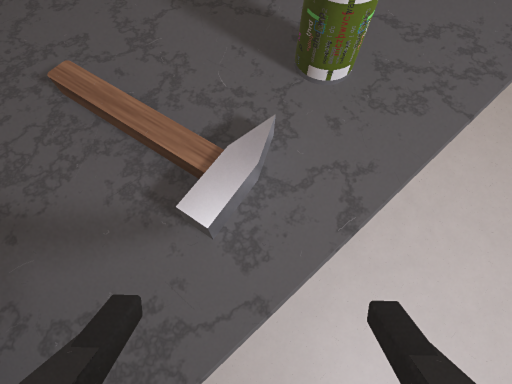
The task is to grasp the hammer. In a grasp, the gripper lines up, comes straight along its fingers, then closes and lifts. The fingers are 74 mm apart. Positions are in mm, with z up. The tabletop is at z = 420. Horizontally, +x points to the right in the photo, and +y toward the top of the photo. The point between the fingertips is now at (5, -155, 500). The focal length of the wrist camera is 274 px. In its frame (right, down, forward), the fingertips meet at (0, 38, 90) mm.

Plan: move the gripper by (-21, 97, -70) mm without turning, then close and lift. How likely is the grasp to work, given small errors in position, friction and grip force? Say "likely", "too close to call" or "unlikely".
too close to call

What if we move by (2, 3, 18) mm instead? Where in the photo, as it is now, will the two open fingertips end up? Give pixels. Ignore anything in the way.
(126, 288) and (396, 294)

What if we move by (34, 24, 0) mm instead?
(248, 236) and (450, 240)

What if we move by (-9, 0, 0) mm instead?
(113, 305) and (338, 311)

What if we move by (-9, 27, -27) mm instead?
(155, 246) and (316, 249)

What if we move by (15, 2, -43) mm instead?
(208, 307) and (364, 310)

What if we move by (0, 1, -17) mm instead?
(159, 305) and (350, 309)

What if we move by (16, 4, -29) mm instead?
(206, 298) and (377, 302)

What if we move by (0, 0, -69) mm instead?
(188, 312) and (321, 315)
